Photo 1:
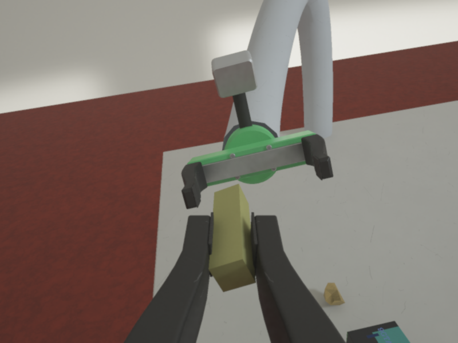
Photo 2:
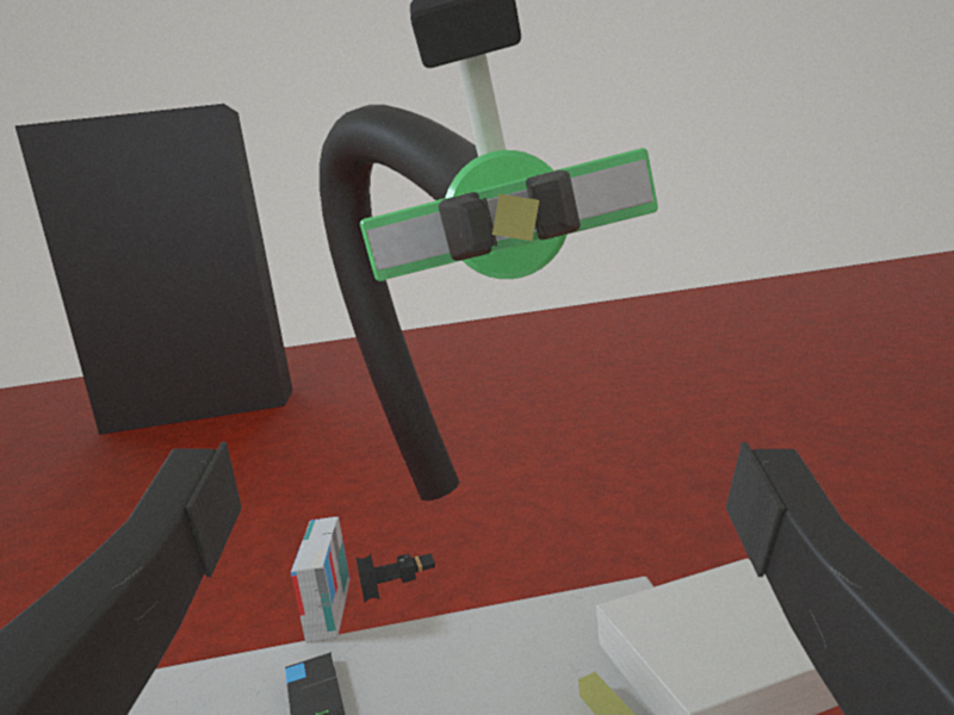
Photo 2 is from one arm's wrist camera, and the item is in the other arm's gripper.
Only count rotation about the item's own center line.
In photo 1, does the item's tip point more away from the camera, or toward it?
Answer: Away

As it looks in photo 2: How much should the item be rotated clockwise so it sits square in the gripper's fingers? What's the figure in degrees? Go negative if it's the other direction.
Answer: -23
